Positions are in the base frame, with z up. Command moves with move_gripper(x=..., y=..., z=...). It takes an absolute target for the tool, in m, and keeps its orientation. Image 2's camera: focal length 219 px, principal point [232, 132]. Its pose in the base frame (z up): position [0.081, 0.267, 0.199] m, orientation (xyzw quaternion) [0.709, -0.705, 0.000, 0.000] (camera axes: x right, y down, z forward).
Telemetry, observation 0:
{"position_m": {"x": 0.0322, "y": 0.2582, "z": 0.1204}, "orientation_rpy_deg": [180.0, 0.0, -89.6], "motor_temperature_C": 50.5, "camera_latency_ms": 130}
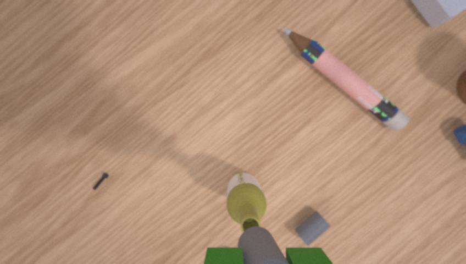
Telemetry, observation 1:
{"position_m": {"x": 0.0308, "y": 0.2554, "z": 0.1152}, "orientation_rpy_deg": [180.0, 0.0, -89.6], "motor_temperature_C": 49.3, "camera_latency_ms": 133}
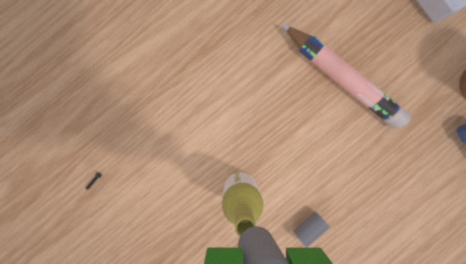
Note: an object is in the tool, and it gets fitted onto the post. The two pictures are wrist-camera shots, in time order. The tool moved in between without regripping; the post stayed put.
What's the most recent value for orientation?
[180.0, 0.0, -89.6]
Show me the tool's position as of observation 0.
{"x": 0.0322, "y": 0.2582, "z": 0.1204}
